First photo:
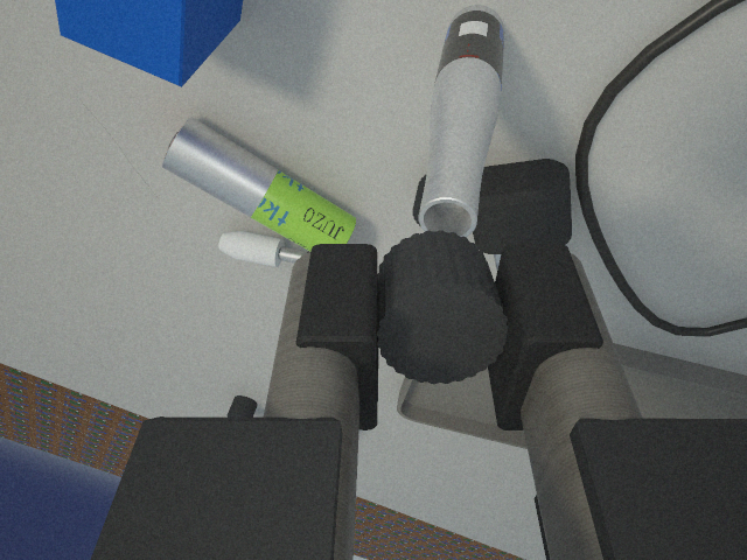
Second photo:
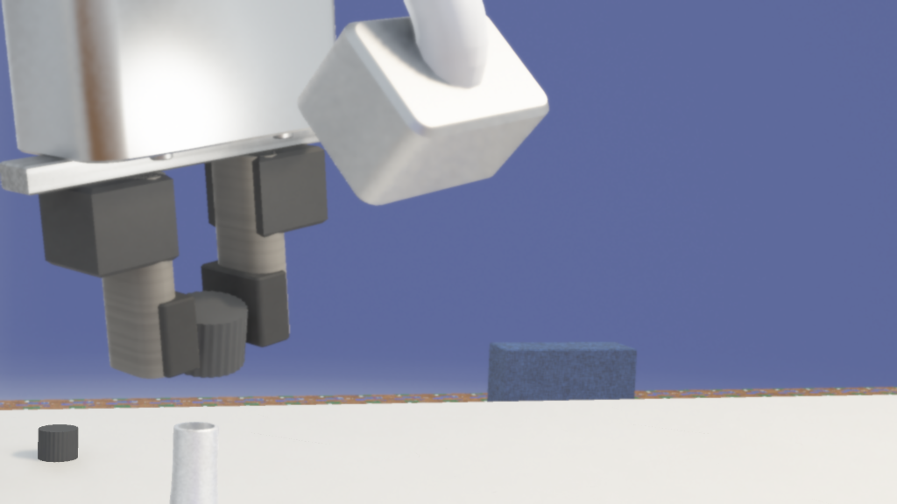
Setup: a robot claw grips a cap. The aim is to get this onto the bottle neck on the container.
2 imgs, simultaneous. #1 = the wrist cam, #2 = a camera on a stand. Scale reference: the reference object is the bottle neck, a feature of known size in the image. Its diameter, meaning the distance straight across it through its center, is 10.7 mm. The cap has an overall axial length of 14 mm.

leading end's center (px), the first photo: [432, 279]
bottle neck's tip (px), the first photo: [447, 221]
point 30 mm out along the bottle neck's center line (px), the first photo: [426, 361]
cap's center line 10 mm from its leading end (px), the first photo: [439, 319]
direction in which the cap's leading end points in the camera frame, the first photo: [-0.01, -0.55, 0.83]
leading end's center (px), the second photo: [206, 359]
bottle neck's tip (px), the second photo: [196, 426]
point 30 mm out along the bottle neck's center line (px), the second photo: [199, 301]
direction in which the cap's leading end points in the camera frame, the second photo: [-0.12, 0.91, 0.39]
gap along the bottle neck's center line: 16.3 mm
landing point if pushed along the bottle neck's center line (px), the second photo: [204, 427]
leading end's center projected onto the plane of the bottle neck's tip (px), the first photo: [443, 211]
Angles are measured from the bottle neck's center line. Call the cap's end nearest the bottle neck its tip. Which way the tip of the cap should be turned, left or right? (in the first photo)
It should be turned to the right.
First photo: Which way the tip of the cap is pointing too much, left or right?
It points too much to the left.
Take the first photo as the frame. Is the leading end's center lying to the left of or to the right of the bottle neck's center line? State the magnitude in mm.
left, 0.9 mm
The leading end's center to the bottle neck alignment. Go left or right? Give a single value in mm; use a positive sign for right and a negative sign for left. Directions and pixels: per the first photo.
+0.9
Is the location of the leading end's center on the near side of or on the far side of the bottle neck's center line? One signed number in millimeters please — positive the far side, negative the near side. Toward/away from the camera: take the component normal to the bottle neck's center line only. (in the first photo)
-2.1
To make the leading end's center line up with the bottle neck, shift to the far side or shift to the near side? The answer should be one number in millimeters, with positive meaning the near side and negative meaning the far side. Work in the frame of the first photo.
-2.1
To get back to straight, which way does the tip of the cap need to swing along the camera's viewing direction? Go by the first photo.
Toward the camera
